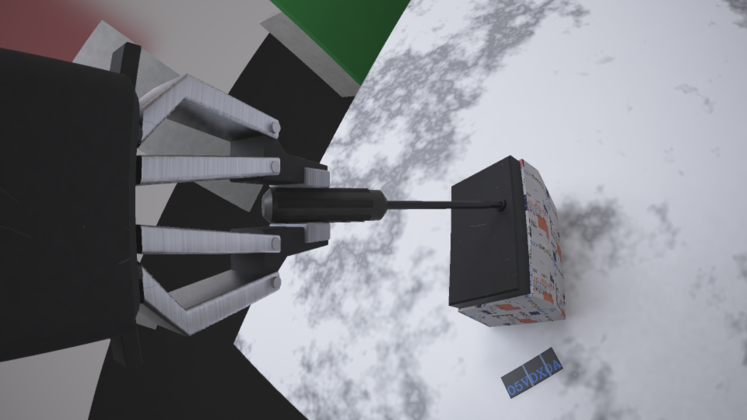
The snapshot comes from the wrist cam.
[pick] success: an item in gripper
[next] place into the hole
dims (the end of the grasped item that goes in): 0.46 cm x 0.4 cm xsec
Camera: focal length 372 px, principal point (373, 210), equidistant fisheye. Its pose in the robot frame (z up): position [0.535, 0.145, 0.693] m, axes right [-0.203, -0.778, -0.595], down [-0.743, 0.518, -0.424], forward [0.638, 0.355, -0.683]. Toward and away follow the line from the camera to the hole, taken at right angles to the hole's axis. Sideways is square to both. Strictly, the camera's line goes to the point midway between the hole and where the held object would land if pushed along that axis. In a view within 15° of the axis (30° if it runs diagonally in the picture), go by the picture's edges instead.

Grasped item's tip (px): (499, 204)
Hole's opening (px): (499, 204)
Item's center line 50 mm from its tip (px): (435, 205)

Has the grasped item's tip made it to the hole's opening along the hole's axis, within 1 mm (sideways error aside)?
Yes

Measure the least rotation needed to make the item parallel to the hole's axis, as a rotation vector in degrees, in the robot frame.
[16, 12, -6]

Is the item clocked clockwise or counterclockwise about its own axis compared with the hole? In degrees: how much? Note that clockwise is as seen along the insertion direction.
Can't tell exactly from this view: somewhere between 55 degrees clockwise and 8 degrees clockwise. I'd look again from closer, or from another side.

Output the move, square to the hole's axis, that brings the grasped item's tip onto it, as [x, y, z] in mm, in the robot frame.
[0.8, 0.1, -0.1]

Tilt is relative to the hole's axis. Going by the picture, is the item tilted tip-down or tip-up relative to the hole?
tip-up

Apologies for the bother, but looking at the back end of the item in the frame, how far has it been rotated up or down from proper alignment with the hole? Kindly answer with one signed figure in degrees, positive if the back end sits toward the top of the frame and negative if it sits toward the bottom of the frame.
-20°

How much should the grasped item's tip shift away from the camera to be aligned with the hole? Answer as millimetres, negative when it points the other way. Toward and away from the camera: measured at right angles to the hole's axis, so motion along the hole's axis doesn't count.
0.8
